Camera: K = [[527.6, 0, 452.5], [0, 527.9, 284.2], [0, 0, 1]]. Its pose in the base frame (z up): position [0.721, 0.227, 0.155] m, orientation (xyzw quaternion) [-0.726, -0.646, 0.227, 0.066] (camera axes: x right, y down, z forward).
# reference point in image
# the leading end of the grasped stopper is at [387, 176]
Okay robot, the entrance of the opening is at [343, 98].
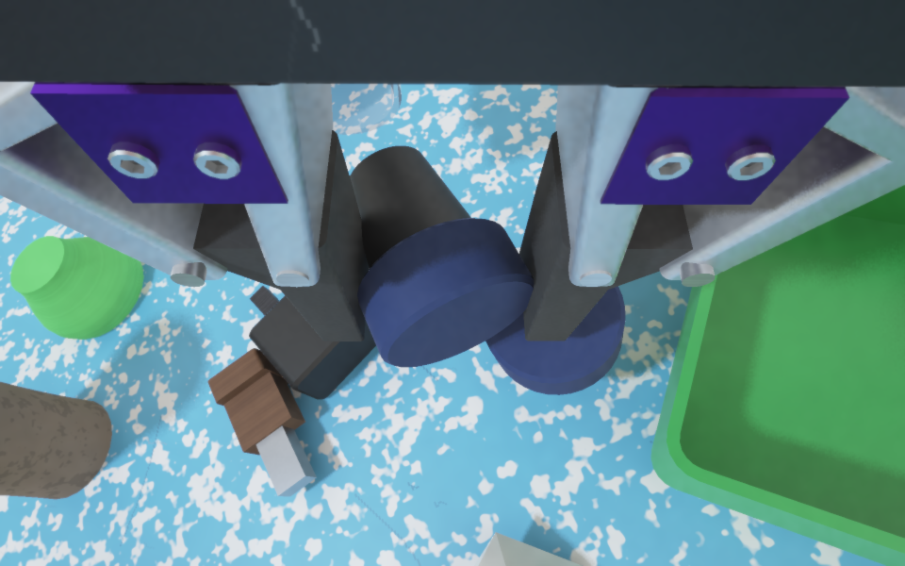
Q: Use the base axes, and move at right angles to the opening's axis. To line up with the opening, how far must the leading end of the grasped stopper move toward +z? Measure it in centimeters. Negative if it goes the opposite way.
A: +0.21
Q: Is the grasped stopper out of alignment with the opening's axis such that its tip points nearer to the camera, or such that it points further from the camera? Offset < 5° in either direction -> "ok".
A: Further
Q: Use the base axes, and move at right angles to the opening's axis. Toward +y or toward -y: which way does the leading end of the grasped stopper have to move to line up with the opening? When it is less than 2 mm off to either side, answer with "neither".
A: -y
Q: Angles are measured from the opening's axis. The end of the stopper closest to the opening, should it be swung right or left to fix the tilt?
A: It should be swung right.
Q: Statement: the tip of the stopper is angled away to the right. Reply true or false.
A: false
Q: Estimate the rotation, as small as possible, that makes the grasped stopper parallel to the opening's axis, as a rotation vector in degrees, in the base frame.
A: [-1, 0, -19]
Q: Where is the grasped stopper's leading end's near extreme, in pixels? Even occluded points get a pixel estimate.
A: [385, 147]
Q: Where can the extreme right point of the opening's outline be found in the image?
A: [394, 98]
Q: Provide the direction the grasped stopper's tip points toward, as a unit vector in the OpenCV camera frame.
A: [-0.42, -0.82, 0.39]
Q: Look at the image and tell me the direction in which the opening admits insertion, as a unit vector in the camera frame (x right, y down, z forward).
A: [-0.10, -0.93, 0.35]
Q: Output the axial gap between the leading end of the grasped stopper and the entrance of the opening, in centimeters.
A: 2.24
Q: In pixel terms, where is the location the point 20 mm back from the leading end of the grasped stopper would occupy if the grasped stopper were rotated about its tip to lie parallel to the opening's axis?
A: [393, 258]
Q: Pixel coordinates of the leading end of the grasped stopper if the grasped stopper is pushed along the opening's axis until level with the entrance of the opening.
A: [381, 95]
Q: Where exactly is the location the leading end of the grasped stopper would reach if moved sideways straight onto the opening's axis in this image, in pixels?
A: [346, 179]
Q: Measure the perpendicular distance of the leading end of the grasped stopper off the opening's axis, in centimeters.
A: 0.90
